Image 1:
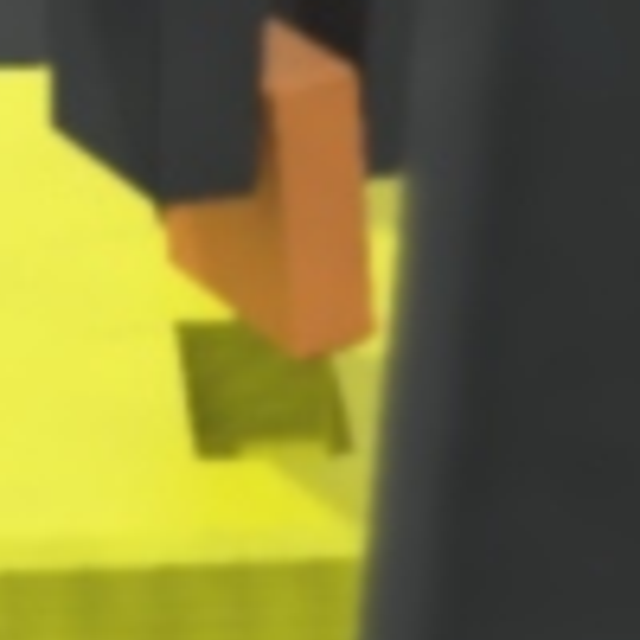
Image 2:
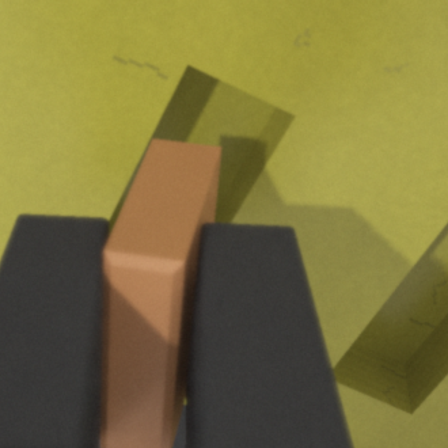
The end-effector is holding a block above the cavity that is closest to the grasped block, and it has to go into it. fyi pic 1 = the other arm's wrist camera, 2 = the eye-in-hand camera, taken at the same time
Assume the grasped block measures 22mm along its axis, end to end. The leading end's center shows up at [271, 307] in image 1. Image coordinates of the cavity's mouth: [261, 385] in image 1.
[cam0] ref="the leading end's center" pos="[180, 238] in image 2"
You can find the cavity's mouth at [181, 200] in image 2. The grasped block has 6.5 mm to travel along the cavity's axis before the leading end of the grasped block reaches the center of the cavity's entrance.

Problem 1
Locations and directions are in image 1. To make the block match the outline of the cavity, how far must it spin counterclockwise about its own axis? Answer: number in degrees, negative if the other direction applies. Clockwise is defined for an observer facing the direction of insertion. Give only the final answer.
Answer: -22
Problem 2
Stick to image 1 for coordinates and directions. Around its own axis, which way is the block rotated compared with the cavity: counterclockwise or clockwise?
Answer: Counterclockwise
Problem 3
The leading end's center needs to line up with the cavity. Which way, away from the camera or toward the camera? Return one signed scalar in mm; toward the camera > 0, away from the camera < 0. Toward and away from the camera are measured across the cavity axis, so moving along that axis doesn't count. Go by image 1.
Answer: -0.4
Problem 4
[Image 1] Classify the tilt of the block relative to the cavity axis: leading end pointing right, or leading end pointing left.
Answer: Right
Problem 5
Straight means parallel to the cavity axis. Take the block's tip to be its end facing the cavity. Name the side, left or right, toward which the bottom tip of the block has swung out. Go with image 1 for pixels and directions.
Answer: right
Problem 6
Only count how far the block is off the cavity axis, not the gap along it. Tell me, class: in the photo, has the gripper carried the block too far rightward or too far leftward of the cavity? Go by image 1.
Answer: It has carried it too far rightward.
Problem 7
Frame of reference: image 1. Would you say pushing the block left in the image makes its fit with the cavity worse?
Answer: No
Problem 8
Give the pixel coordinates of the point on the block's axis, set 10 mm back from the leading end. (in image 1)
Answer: [259, 184]
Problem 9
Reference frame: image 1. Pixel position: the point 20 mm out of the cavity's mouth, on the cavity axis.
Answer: [262, 134]
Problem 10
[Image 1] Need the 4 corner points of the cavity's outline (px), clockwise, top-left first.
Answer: [172, 320], [322, 314], [356, 455], [195, 462]
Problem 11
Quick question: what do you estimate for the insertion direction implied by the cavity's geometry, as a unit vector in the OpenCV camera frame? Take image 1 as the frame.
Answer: [0.04, 0.83, 0.55]
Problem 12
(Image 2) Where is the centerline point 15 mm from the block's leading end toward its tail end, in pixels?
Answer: [152, 322]
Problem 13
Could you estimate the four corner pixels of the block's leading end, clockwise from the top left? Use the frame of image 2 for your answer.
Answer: [161, 143], [214, 149], [197, 322], [151, 315]
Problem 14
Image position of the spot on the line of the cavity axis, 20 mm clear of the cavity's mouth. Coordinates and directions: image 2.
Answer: [166, 308]
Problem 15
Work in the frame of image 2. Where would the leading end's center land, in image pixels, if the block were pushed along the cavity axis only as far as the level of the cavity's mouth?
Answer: [185, 206]
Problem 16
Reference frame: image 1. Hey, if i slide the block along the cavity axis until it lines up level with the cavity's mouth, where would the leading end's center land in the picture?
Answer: [270, 387]
